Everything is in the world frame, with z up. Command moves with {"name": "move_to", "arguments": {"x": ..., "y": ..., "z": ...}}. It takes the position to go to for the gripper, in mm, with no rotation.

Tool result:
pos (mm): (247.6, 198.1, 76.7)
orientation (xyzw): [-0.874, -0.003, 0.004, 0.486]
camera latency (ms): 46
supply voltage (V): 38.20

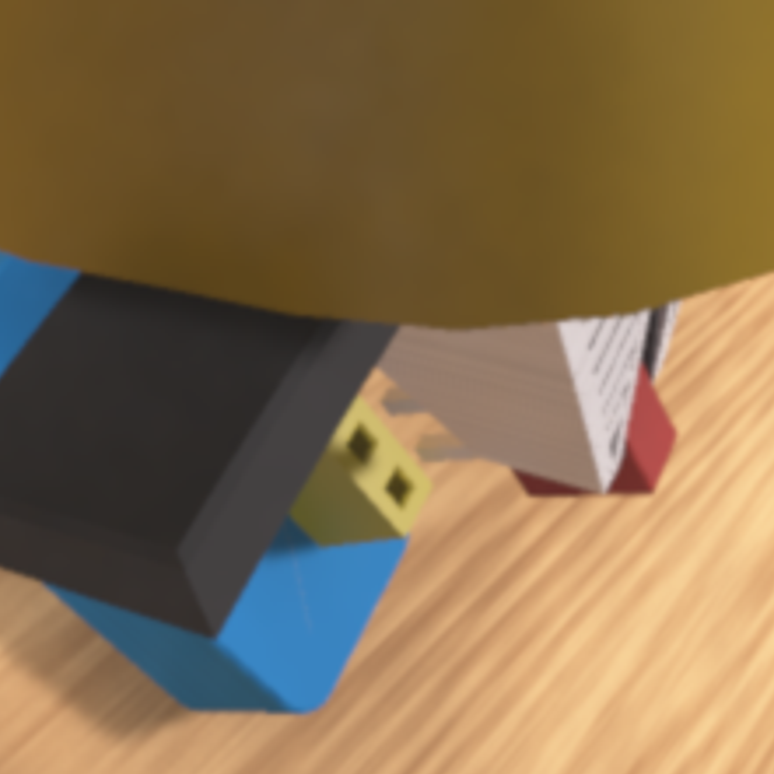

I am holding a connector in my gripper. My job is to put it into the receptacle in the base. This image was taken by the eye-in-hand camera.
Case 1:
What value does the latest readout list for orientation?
[-0.874, -0.003, 0.004, 0.486]
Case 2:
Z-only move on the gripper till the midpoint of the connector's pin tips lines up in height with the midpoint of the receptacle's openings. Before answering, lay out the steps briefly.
Now at (247.6, 198.1, 76.7)
Move by (0.0, 0.0, -6.6)
x: 247.6 + 0.0 = 247.6
y: 198.1 + 0.0 = 198.1
z: 76.7 - 6.6 = 70.1
=> {"name": "move_to", "arguments": {"x": 247.6, "y": 198.1, "z": 70.1}}
